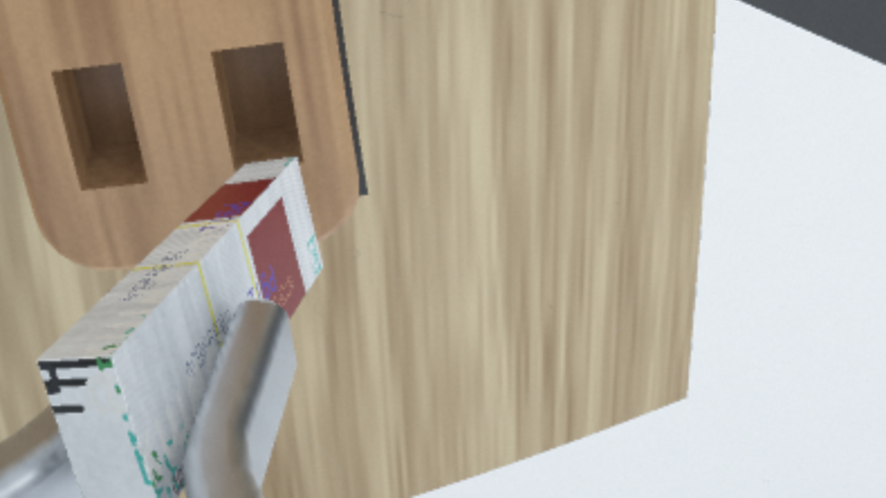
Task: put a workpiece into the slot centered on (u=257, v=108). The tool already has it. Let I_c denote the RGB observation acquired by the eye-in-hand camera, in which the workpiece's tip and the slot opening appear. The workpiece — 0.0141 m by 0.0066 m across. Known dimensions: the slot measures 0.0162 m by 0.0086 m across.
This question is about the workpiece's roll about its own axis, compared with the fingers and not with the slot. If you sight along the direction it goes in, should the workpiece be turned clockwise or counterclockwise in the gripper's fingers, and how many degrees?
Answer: Clockwise, 11 degrees

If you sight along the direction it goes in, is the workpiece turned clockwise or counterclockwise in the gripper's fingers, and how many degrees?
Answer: Counterclockwise, 11 degrees

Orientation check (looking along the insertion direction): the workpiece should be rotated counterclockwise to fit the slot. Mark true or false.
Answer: False

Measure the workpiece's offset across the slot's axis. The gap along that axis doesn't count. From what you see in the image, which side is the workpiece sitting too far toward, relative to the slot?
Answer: The right

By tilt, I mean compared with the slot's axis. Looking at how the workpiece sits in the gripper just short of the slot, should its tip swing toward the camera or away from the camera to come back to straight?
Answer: Its tip should swing 13° toward the camera.

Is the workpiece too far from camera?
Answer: Yes

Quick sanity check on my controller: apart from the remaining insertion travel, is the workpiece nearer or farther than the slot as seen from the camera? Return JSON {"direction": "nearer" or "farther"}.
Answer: {"direction": "farther"}

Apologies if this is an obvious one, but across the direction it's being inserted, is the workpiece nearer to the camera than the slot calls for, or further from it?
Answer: further

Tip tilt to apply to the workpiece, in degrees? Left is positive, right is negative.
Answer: +16°

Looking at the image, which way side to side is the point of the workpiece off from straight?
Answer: Right

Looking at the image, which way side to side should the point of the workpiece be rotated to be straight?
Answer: Left
